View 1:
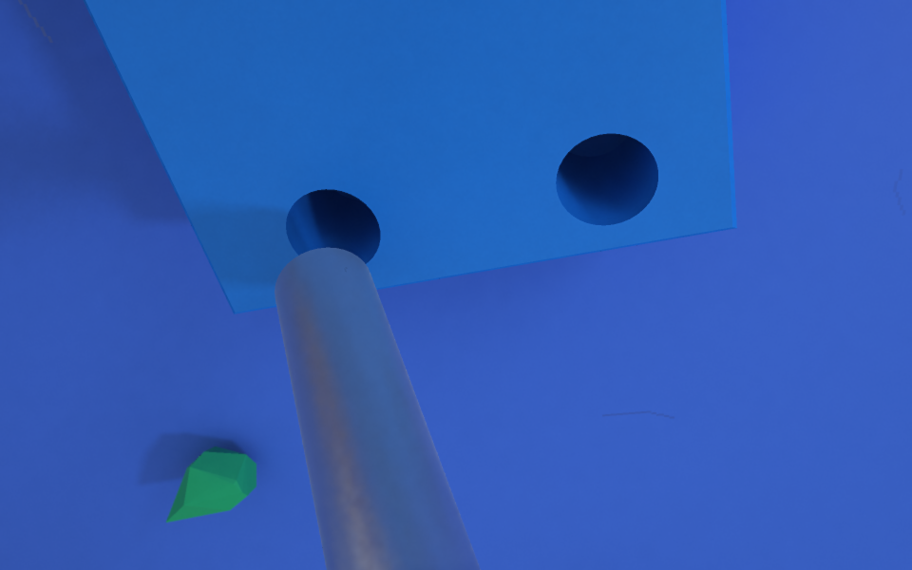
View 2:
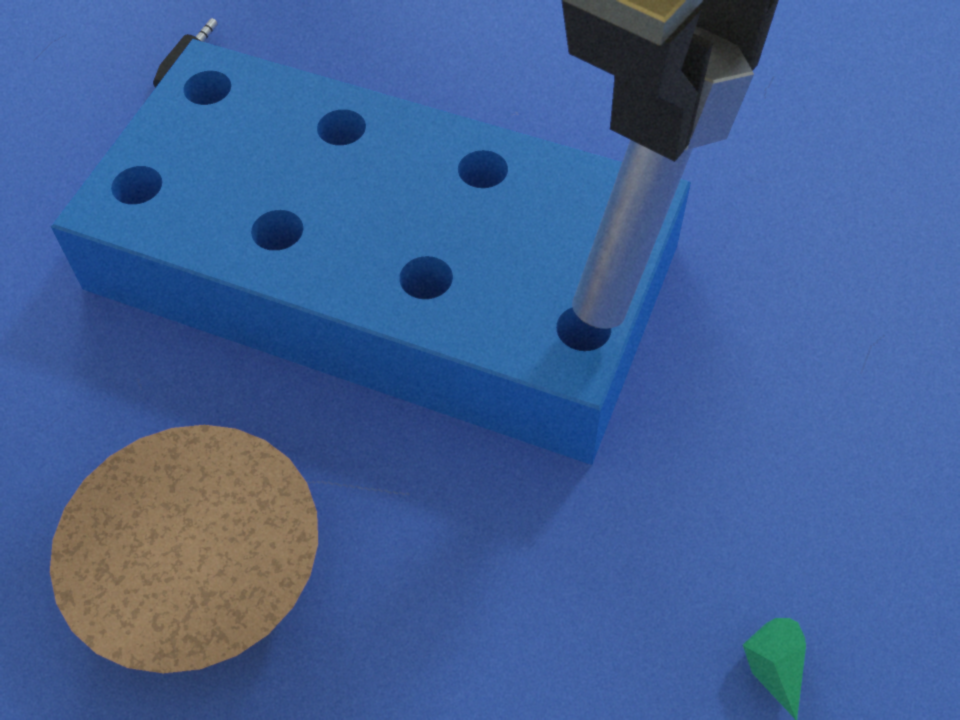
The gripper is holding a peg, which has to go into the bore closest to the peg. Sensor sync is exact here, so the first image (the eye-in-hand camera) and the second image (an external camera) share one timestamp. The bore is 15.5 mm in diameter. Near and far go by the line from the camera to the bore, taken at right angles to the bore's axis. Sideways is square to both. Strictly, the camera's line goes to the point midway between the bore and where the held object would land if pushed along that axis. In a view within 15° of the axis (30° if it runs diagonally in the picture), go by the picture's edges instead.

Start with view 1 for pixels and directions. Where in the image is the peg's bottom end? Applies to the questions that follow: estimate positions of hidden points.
(322, 284)
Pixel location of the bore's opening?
(333, 232)
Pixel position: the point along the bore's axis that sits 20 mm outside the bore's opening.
(306, 302)
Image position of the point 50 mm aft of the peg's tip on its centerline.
(397, 551)
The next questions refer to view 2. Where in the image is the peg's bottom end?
(597, 313)
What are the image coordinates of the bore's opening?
(583, 328)
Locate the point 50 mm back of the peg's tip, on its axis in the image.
(655, 160)
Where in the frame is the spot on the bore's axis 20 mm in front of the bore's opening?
(588, 286)
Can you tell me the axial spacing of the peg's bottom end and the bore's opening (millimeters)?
10.1 mm
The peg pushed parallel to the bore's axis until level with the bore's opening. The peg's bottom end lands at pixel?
(594, 334)
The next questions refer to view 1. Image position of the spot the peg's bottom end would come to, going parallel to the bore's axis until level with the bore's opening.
(334, 250)
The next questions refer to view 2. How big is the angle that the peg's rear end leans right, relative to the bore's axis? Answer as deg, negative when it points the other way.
+11
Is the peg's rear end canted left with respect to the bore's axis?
no
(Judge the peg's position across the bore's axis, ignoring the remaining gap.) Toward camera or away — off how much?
1.6 mm toward the camera.
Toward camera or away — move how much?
1.6 mm away from the camera.
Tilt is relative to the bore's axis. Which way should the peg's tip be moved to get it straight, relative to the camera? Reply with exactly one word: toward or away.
away
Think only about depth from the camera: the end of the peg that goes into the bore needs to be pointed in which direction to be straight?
Away from the camera
